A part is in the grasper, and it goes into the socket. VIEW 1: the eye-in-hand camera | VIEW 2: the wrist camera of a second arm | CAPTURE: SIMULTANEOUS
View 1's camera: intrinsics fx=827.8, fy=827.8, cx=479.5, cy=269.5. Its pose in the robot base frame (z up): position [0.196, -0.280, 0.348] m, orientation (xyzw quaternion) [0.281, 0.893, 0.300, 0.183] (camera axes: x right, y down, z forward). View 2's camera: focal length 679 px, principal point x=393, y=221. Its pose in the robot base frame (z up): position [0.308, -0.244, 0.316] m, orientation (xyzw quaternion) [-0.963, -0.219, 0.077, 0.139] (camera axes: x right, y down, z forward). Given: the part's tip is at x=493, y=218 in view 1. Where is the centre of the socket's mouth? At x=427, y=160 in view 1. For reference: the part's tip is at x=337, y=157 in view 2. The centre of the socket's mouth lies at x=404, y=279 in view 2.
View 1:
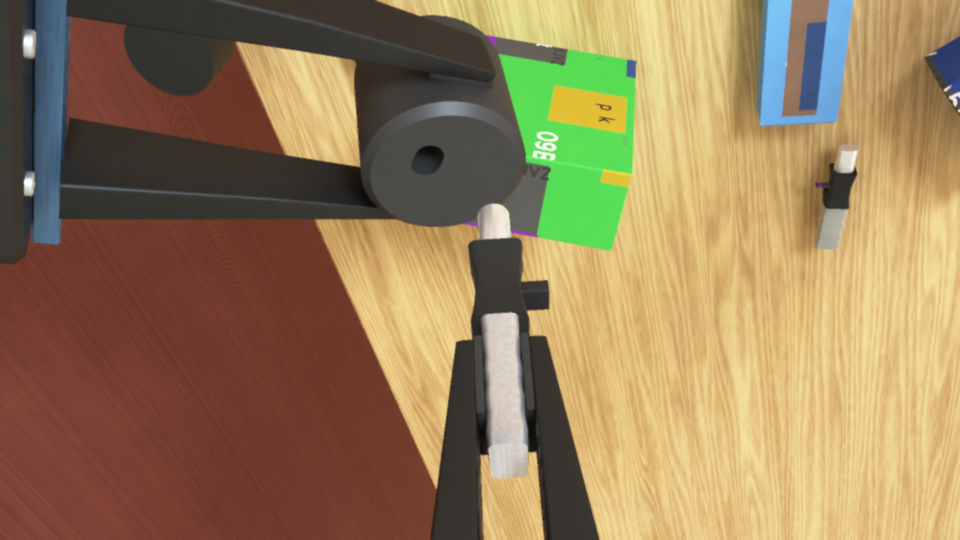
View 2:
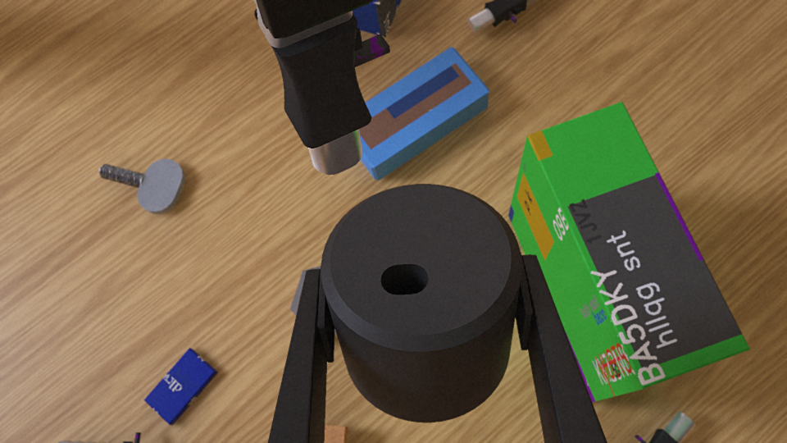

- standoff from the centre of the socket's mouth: 0.0255 m
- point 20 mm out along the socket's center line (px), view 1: x=437, y=223
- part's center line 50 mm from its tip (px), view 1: x=506, y=430
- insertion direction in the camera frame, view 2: [0.07, 0.60, 0.79]
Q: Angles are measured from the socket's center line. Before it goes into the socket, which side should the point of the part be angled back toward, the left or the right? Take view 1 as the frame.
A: It should be angled back toward the left.
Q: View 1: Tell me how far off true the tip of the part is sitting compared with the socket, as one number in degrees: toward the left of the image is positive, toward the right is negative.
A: -6°
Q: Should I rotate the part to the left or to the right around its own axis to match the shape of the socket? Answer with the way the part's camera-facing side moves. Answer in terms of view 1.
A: right
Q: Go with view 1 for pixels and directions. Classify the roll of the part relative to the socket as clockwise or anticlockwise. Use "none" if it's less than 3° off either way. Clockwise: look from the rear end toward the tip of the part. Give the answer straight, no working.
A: anticlockwise
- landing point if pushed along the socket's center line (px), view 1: x=475, y=137
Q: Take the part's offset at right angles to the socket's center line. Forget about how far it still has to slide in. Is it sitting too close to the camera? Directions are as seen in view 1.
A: Yes
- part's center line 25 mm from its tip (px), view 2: x=312, y=46
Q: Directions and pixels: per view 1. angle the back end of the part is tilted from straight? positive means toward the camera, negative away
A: +3°
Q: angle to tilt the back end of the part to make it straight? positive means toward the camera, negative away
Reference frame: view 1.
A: -3°
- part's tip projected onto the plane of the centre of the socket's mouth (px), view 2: x=355, y=246
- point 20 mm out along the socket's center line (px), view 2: x=397, y=213
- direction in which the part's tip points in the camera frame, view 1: [-0.03, -0.73, 0.69]
